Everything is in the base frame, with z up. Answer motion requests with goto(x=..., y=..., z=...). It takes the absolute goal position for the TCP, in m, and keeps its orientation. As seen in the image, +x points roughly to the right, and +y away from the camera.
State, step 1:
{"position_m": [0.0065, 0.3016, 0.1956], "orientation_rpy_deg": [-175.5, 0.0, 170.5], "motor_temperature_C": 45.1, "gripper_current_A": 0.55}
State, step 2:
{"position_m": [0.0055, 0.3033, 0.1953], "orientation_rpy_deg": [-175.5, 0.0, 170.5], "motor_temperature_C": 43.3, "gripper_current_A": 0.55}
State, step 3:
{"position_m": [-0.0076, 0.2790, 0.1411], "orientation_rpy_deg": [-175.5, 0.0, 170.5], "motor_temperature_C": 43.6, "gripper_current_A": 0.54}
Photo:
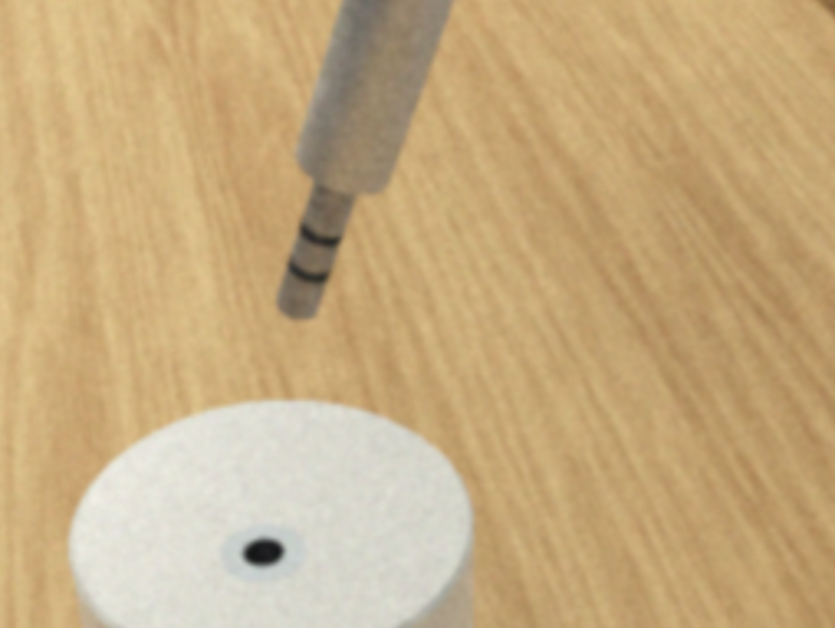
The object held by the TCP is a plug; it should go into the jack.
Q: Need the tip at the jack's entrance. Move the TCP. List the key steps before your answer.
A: Now at [-0.0076, 0.2790, 0.1411]
Move by [-0.0042, 0.0001, -0.0257]
x: -0.0076 - 0.0042 = -0.0118
y: 0.2790 + 0.0001 = 0.2791
z: 0.1411 - 0.0257 = 0.1154
=> goto(x=-0.0118, y=0.2791, z=0.1154)
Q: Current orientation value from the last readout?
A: [-175.5, 0.0, 170.5]
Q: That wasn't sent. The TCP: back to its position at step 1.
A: goto(x=0.0065, y=0.3016, z=0.1956)
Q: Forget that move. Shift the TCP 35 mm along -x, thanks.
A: goto(x=-0.0426, y=0.2790, z=0.1411)
